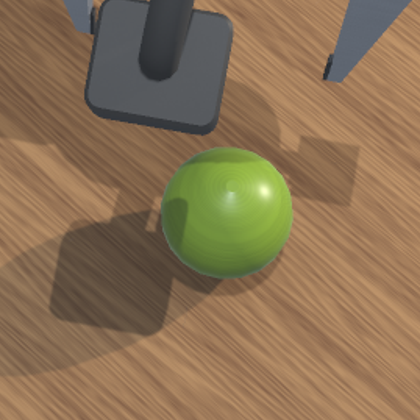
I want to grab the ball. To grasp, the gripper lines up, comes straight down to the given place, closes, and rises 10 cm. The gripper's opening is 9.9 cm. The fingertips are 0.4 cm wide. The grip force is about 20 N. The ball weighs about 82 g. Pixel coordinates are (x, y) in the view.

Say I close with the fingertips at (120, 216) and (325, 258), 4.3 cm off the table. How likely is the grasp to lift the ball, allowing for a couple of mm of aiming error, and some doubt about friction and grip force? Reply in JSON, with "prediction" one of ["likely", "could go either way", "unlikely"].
{"prediction": "could go either way"}
